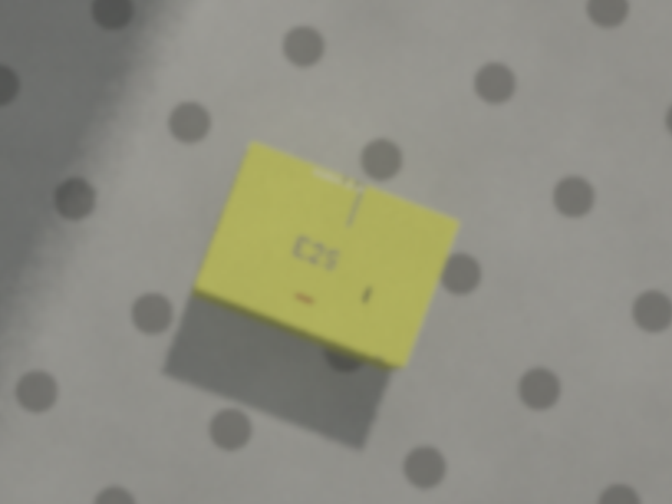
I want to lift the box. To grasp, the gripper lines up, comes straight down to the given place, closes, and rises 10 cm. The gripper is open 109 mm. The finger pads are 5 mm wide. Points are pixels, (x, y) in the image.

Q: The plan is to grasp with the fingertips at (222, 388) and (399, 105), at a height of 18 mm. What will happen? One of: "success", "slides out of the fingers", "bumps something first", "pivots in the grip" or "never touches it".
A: success
